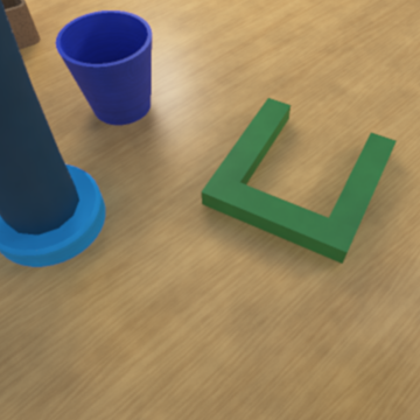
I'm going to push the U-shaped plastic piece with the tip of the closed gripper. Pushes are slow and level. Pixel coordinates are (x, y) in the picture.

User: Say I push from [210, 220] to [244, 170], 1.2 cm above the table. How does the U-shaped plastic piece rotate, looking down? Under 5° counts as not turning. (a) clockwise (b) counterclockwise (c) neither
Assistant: a
